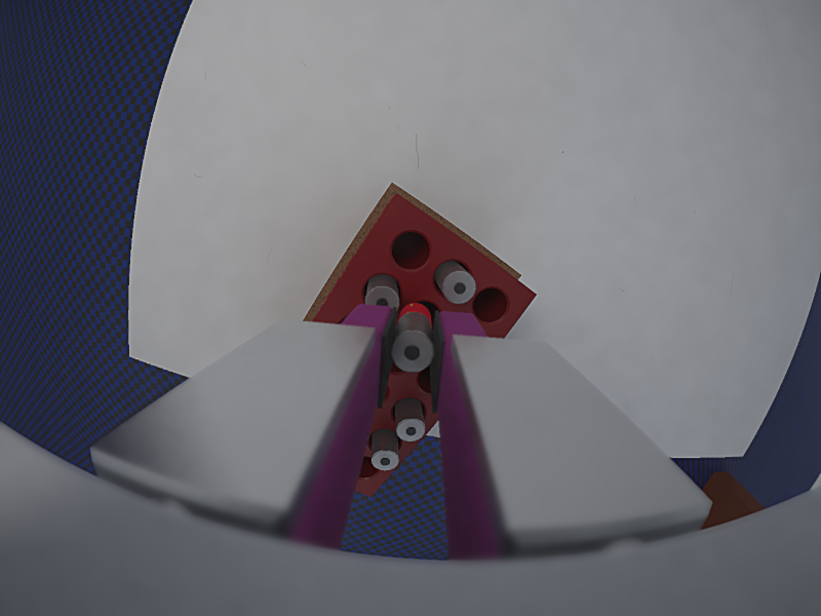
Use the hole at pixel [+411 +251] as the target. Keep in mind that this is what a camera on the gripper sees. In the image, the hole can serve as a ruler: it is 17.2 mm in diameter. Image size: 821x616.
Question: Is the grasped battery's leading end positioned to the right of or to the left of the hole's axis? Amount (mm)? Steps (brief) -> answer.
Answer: Leading end at [415, 318], hole at [411, 251]
Gap along the axis ≈ 5.3 mm
Pushed straight in, it lands at [414, 314]
Its miss has a component of 3.2 px to the right
Scale that way ≈ 2.19 px/mm
Offset = 3.2 / 2.19 = 1.5 mm
So: right, 1.5 mm
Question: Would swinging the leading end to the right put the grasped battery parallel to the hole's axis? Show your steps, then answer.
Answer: Leading end at [415, 318]
50 mm back along its center line: [412, 352]
If it were straight, that would be at [427, 366]
The difference has a component of 15.3 px to the left
At about 3.06 px/mm, that's 15.3 / 3.06 = 5.0 mm
Its back end leans asin(5.0 / 50) = 6° that way, so its leading end points to the right
So: no
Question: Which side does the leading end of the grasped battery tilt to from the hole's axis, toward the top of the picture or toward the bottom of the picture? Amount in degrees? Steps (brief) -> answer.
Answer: Leading end at [415, 318]
50 mm back along its center line: [412, 352]
If it were straight, that would be at [427, 366]
The difference has a component of 14.5 px toward the top of the picture
At about 2.78 px/mm, that's 14.5 / 2.78 = 5.2 mm
Its back end leans asin(5.2 / 50) = 6° that way, so its leading end points toward the bottom of the picture
So: down, 6°
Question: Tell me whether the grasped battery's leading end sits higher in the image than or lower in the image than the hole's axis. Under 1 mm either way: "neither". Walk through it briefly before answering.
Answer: Leading end at [415, 318], hole at [411, 251]
Gap along the axis ≈ 5.3 mm
Pushed straight in, it lands at [414, 314]
Its miss has a component of 63.6 px toward the bottom of the picture
Scale that way ≈ 2.13 px/mm
Offset = 63.6 / 2.13 = 29.9 mm
So: lower
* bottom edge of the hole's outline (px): [411, 270]
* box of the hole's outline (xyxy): [391, 232, 430, 270]
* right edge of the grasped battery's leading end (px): [430, 318]
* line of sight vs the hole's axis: 9°
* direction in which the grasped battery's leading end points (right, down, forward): [0.03, -0.19, 0.98]
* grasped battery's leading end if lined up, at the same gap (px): [411, 253]
